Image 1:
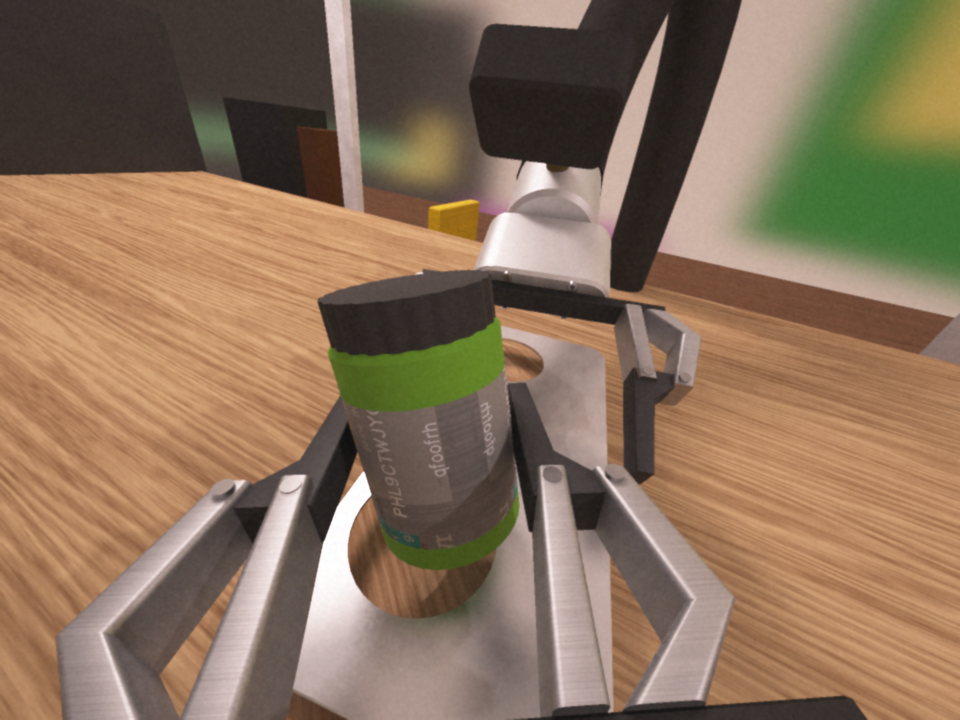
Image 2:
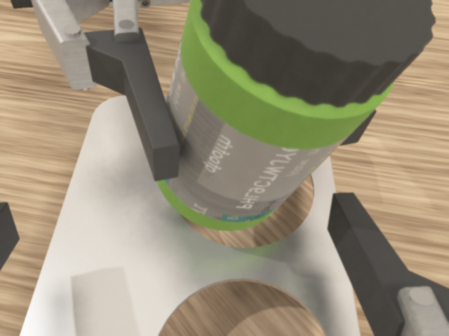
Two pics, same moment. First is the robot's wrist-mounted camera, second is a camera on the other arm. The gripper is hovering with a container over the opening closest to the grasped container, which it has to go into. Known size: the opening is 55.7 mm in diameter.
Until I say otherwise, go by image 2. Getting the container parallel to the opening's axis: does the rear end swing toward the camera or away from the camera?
Away

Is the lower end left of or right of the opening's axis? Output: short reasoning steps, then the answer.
Lower end at [220, 169], opening at [243, 183]
Gap along the axis ≈ 14.1 mm
Pushed straight in, it lands at [221, 190]
Its miss has a component of 22.4 px left
Scale that way ≈ 2.53 px/mm
Offset = 22.4 / 2.53 = 8.9 mm
=> Left

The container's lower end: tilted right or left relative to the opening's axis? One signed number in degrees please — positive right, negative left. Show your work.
Lower end at [220, 169]
50 mm back along its center line: [270, 79]
If it were straight, that would be at [216, 54]
The difference has a component of 54.1 px right
At about 3.82 px/mm, that's 54.1 / 3.82 = 14.2 mm
Its rear end leans asin(14.2 / 50) = 16° that way, so its lower end points left
=> -16
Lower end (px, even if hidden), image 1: [452, 510]
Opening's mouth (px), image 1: [424, 531]
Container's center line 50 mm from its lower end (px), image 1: [427, 386]
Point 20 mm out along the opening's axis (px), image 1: [426, 500]
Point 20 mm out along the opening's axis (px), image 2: [244, 151]
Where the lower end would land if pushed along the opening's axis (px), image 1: [449, 531]

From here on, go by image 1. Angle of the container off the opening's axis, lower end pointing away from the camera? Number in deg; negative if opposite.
-13

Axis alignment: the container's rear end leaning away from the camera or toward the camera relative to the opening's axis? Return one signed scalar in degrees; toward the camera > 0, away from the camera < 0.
-13
